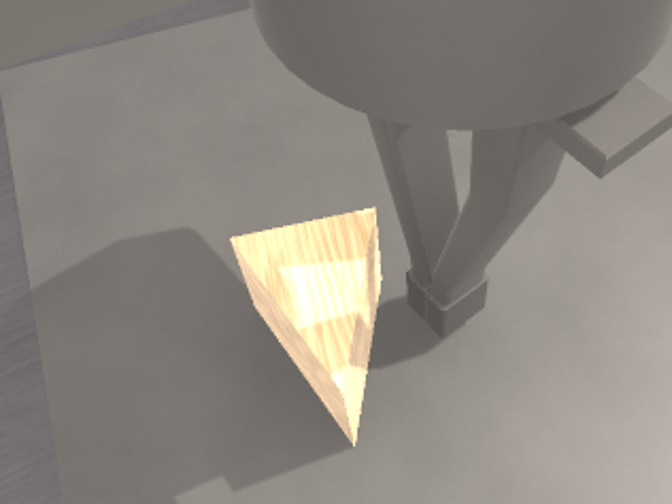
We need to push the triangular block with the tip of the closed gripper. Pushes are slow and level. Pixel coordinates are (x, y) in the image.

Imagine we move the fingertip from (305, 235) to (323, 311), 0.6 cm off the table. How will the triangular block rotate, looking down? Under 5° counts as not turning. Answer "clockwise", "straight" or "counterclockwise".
straight

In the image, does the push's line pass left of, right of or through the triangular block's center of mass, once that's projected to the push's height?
Through it

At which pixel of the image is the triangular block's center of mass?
(323, 310)
